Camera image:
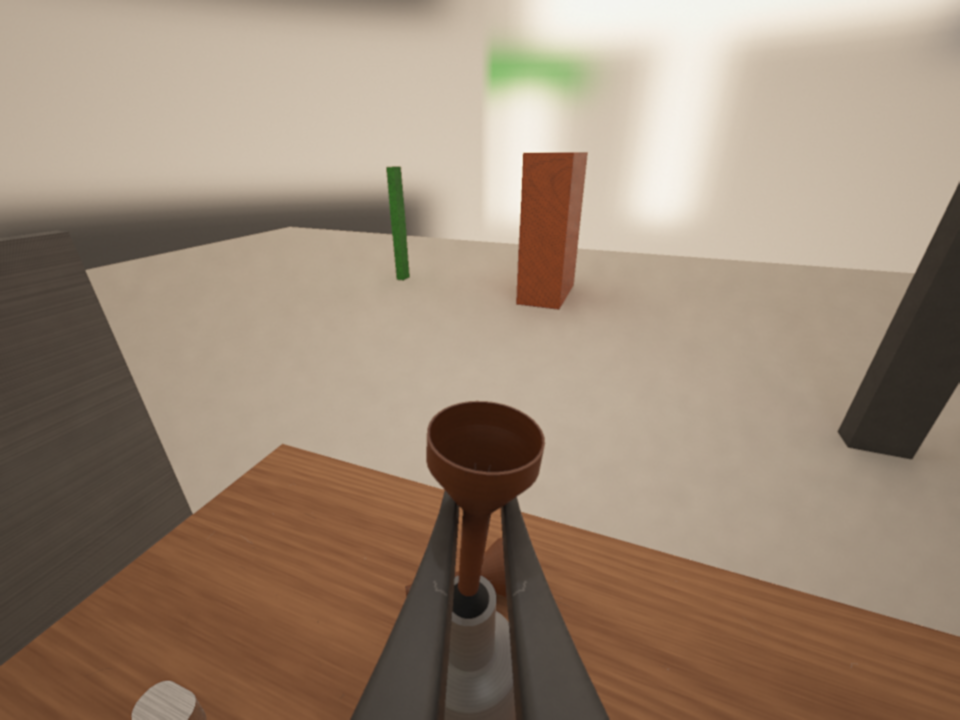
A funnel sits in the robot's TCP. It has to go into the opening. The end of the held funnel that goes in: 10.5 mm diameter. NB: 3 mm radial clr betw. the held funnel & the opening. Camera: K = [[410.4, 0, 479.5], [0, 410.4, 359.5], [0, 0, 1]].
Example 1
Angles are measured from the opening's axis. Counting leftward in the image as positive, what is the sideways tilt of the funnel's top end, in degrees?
-5°

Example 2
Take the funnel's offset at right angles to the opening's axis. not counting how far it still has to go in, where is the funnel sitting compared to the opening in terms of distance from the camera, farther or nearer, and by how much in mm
farther, 2.4 mm

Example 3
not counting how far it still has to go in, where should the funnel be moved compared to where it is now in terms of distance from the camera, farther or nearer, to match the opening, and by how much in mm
nearer, 2.4 mm

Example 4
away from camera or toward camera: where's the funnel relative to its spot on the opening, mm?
away from camera, 2.4 mm
